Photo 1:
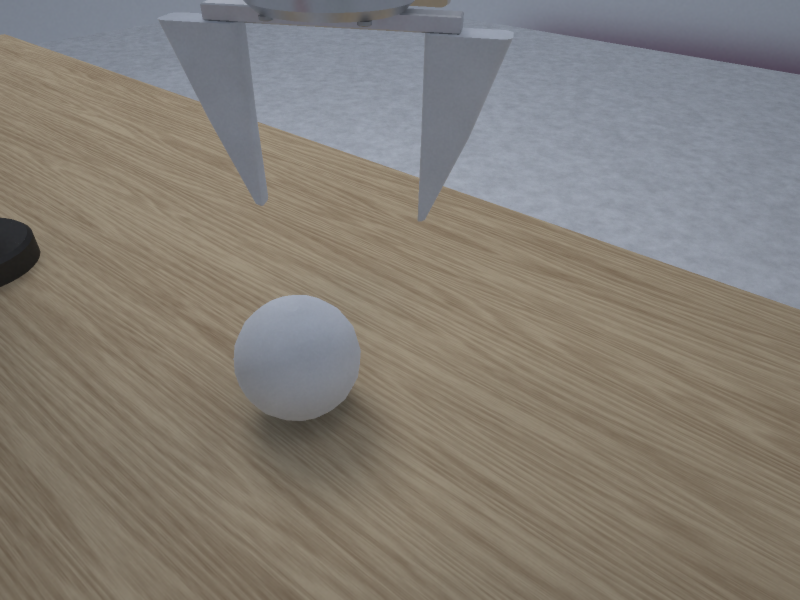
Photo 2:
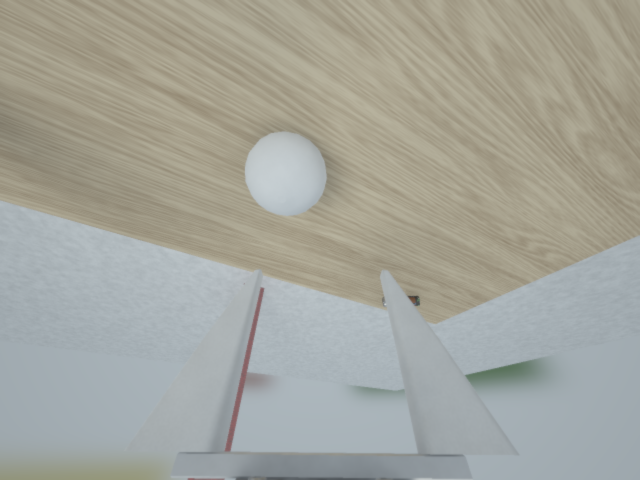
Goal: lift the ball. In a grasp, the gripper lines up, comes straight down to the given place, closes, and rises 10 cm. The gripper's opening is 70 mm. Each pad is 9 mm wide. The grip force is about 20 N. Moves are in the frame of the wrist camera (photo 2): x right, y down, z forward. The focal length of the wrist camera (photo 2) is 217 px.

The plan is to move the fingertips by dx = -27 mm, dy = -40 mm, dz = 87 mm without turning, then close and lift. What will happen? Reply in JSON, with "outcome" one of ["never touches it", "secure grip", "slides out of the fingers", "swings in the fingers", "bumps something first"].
{"outcome": "never touches it"}
